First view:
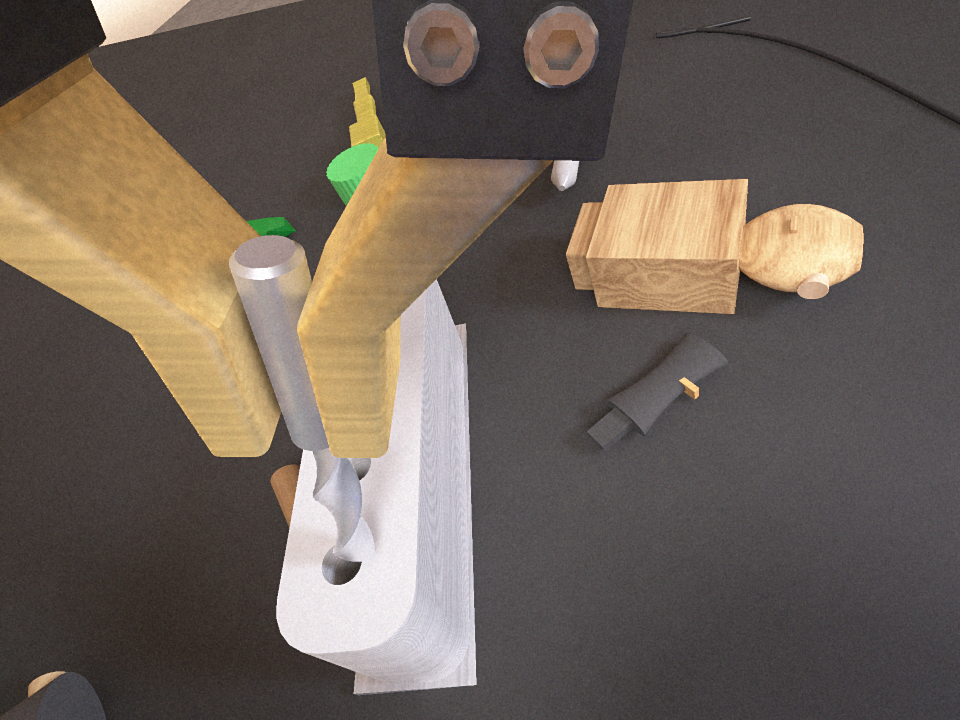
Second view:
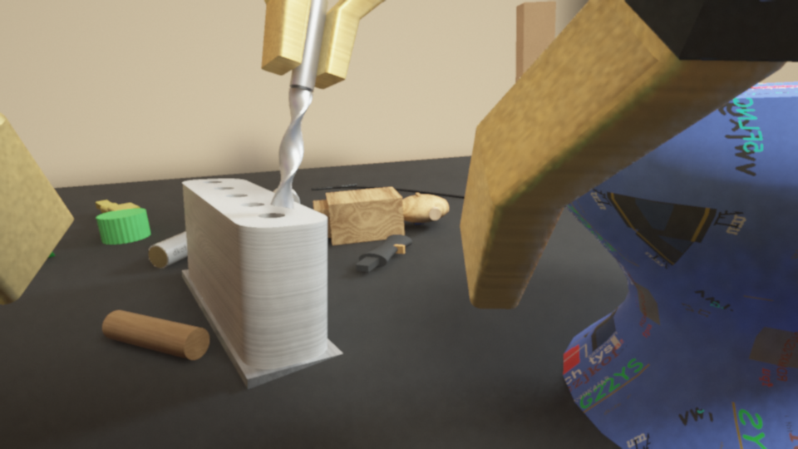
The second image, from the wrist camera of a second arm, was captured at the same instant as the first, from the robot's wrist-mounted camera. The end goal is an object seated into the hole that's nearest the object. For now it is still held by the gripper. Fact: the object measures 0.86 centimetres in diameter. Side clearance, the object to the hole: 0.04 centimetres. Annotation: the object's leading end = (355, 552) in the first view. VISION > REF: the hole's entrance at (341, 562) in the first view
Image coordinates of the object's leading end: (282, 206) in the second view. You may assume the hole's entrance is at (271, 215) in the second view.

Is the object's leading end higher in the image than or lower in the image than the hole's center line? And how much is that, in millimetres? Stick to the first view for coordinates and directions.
1.1 mm higher
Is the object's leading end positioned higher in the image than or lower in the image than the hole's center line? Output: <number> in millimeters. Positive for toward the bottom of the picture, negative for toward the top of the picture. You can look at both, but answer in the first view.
-1.1
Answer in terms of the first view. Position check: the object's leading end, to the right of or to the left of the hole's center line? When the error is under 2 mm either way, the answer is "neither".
right
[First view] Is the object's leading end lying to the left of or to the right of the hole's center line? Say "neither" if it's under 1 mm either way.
right
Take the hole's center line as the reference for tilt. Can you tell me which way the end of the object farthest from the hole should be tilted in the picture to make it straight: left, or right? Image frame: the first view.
Left
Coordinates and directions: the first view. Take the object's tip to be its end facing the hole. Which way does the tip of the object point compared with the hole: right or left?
Left
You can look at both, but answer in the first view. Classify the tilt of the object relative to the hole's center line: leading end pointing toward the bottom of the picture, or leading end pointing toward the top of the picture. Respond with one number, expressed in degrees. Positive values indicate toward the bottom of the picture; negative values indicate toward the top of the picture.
+8.4
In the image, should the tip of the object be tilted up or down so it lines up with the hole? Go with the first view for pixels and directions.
up
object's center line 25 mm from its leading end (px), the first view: (336, 489)
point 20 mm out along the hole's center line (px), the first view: (298, 531)
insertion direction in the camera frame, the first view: [0.21, 0.58, 0.78]
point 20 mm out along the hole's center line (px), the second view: (270, 158)
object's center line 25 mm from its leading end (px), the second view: (293, 137)
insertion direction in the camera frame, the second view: [-0.03, 0.98, 0.22]
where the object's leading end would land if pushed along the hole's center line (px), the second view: (282, 214)
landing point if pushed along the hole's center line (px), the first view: (360, 556)
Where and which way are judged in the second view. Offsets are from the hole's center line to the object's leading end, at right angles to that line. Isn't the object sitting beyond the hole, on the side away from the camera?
Yes
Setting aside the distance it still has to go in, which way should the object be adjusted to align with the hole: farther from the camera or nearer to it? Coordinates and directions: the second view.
Nearer
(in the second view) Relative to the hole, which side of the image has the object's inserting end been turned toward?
Left
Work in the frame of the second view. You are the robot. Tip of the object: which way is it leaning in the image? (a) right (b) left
b
